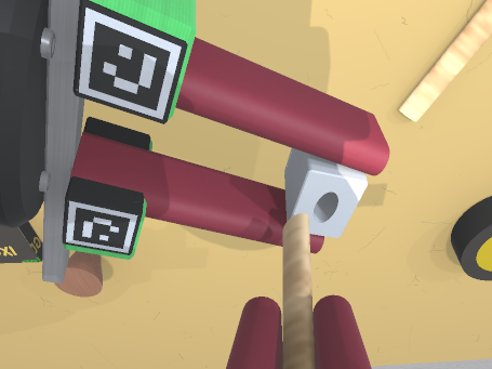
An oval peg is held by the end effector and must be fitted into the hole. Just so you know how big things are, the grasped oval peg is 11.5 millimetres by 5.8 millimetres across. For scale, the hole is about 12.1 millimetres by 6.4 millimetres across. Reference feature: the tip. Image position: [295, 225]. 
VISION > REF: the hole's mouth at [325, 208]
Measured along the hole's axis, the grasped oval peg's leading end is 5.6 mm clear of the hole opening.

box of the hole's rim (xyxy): [313, 192, 338, 222]
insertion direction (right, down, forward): [-0.05, -0.79, 0.61]
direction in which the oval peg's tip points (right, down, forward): [-0.02, -0.85, 0.52]
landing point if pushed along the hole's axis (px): [294, 211]
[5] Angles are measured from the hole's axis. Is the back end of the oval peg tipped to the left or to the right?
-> left
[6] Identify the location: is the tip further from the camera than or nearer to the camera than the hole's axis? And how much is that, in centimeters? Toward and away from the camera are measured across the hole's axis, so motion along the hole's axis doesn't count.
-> 0.0 cm
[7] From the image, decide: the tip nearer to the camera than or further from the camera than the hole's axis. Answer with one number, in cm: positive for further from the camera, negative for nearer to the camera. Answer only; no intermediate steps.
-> 0.0
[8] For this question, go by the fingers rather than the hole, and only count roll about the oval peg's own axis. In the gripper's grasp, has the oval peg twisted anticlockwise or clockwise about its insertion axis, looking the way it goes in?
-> Clockwise
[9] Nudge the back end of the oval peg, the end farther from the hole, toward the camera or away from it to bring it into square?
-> Toward the camera
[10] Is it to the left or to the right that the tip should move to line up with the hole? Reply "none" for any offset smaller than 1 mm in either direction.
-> right
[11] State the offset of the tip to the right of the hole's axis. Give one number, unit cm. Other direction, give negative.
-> -0.9
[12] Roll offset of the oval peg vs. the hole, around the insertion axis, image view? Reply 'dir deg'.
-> cw 11.7
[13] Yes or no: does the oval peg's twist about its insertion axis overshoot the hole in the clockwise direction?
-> Yes
